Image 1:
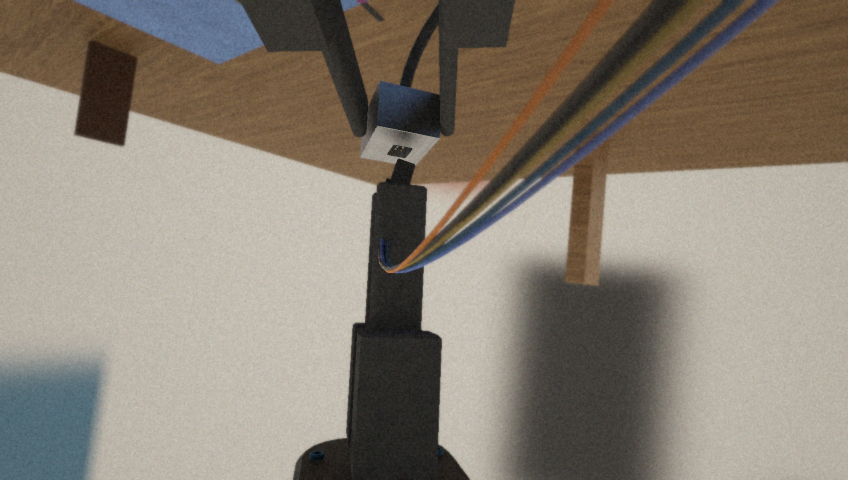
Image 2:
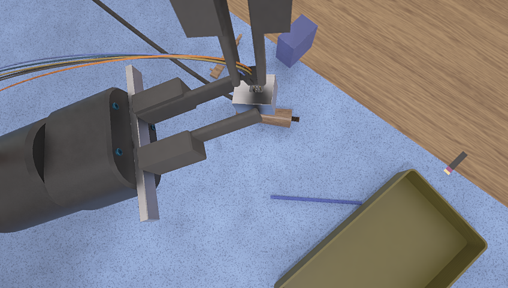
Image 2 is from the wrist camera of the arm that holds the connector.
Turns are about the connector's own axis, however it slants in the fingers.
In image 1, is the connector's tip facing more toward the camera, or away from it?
away
